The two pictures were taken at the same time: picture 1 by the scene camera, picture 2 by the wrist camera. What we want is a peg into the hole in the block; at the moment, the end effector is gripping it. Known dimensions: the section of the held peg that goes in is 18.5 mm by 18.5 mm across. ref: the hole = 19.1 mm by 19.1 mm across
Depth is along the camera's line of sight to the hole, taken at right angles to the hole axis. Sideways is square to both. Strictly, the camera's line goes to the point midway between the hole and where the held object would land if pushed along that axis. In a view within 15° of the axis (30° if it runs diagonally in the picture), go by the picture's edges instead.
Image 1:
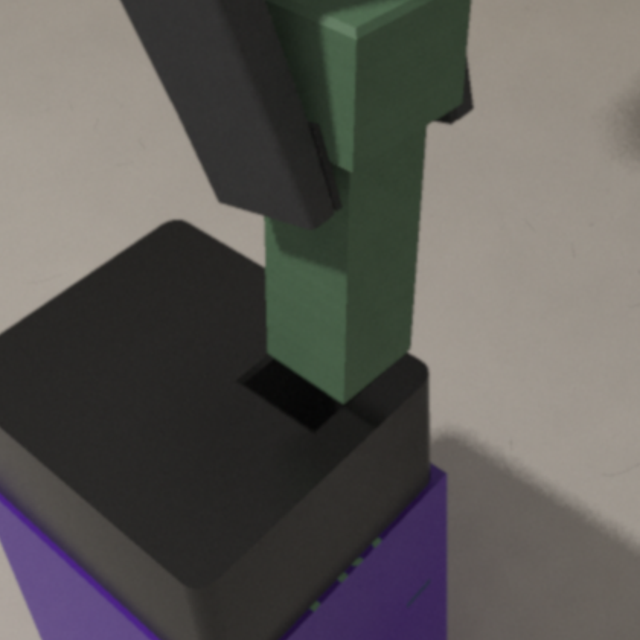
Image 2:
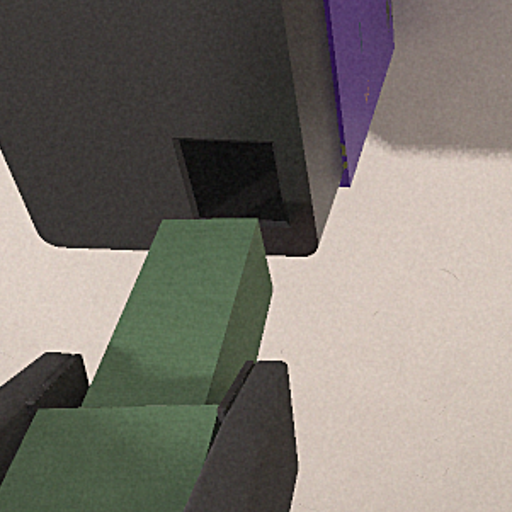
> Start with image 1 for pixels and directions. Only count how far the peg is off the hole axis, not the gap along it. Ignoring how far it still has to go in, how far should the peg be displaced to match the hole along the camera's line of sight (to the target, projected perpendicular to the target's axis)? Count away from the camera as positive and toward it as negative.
+7.1 mm

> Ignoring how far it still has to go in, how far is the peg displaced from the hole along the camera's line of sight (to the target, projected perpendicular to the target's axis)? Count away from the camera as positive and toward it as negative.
-7.1 mm

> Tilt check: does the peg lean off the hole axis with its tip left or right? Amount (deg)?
5 degrees left

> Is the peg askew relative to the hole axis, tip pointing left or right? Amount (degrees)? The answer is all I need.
5 degrees left

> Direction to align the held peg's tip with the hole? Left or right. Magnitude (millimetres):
5.6 mm left

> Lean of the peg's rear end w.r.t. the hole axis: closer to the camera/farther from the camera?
farther

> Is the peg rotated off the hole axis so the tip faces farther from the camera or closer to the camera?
closer
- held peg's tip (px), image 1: x=339, y=352
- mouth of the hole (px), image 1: x=311, y=374
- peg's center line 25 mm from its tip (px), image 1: x=341, y=246
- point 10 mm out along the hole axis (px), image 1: x=307, y=338
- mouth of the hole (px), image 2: x=233, y=184
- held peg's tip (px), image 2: x=220, y=254
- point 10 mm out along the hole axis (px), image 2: x=219, y=210
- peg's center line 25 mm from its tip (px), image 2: x=193, y=338
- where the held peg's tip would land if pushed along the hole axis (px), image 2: x=237, y=220
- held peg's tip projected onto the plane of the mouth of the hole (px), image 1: x=343, y=399
